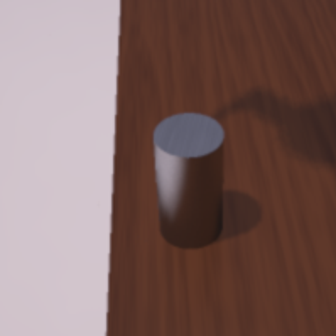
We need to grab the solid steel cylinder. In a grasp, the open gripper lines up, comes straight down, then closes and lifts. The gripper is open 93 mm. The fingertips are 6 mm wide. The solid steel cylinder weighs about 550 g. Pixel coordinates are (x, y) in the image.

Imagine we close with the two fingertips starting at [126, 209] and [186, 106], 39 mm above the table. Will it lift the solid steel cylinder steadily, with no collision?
No
